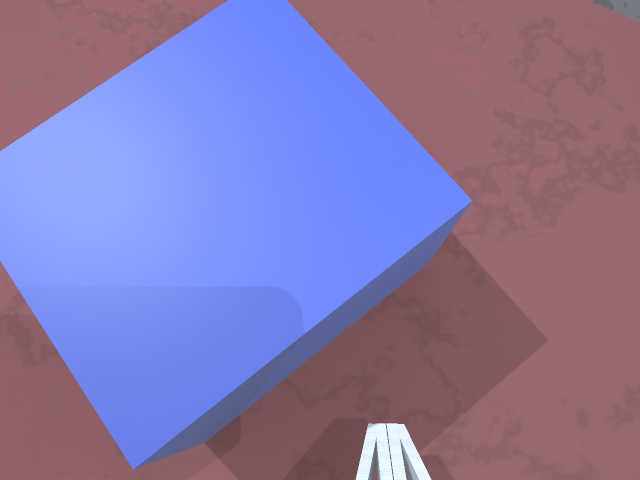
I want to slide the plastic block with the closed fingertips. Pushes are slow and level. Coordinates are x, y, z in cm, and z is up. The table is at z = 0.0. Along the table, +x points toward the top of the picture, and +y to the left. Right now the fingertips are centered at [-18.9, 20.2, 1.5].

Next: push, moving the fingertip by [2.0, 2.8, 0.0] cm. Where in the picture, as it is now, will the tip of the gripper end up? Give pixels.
[250, 337]

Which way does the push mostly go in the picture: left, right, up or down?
left

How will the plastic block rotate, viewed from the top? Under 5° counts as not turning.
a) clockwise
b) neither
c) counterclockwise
a

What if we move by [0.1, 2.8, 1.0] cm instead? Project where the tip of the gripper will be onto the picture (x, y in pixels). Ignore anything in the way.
[235, 433]

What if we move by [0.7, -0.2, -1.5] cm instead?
[388, 398]
